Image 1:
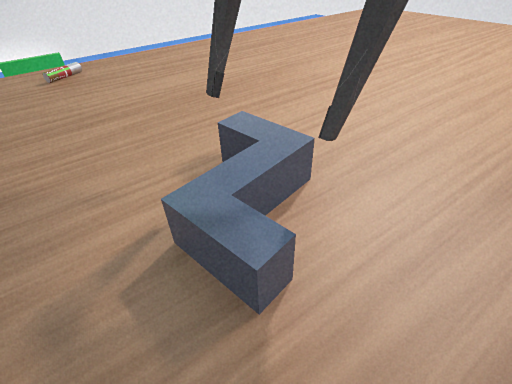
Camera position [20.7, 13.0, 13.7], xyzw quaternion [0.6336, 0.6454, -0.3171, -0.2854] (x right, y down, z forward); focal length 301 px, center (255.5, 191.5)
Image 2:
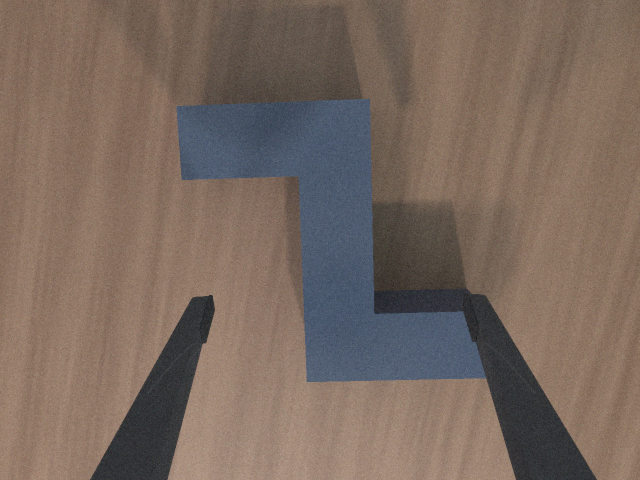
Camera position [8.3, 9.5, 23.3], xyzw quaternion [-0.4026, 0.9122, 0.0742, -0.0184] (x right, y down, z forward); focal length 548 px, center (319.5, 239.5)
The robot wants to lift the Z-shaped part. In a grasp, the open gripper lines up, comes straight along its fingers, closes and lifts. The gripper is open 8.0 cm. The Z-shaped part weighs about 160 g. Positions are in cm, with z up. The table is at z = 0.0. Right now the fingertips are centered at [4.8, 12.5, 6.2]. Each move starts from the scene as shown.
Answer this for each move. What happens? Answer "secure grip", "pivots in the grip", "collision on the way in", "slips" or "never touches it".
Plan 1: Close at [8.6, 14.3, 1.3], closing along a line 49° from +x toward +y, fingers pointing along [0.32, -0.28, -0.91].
collision on the way in
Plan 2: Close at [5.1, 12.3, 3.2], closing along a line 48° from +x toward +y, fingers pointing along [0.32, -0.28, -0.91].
secure grip
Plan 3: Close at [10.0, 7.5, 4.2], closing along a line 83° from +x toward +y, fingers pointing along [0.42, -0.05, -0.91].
never touches it
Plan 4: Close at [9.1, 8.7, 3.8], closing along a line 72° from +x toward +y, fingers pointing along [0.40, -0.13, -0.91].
never touches it
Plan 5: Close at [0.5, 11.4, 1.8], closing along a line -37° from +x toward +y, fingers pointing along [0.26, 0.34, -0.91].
secure grip
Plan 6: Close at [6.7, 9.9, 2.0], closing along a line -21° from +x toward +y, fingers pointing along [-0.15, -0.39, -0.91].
collision on the way in
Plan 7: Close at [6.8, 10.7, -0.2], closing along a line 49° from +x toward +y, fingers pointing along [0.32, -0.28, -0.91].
collision on the way in
